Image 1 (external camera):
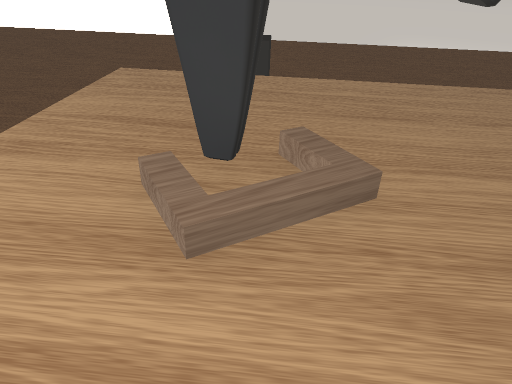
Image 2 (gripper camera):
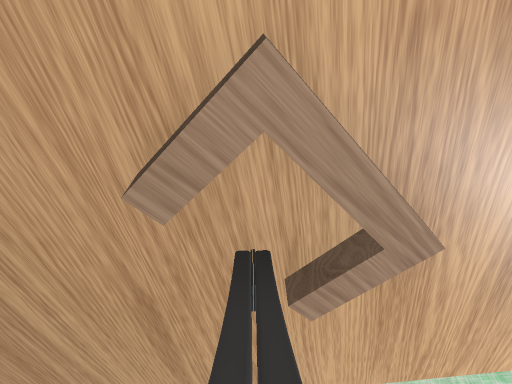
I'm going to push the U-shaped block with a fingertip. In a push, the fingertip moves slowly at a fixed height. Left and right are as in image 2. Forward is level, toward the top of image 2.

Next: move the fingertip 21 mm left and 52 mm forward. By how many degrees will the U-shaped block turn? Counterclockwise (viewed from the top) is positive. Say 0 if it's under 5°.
-15

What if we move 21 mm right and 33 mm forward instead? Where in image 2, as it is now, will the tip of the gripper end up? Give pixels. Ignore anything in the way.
(312, 196)

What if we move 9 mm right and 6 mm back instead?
(275, 271)
